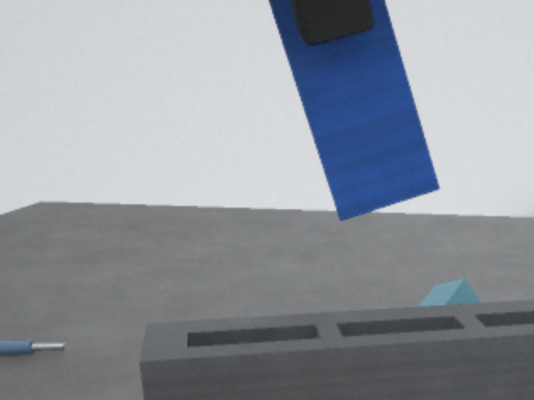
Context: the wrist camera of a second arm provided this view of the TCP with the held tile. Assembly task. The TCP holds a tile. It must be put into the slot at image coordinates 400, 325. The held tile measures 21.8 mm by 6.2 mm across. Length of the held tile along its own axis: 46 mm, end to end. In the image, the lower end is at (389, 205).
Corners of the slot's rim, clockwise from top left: (336, 323), (454, 315), (465, 328), (342, 336)
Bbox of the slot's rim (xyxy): [336, 315, 465, 336]
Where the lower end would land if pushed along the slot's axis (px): (389, 287)
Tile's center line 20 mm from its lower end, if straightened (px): (389, 105)

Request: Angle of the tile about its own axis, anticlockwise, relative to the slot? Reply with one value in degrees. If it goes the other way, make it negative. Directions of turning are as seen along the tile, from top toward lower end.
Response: -8

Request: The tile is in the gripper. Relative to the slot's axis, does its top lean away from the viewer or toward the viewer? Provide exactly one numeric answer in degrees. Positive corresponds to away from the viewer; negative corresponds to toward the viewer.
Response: 9

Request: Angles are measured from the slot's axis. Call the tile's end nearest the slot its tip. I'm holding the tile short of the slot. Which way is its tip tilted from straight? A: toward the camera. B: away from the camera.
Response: A

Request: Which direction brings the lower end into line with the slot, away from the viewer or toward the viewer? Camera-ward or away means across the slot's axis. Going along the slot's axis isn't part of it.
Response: Toward

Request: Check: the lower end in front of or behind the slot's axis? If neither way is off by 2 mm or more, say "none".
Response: Behind

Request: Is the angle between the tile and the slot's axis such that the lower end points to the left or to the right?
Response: Right

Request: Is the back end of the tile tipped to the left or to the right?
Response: left
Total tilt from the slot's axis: 20 deg
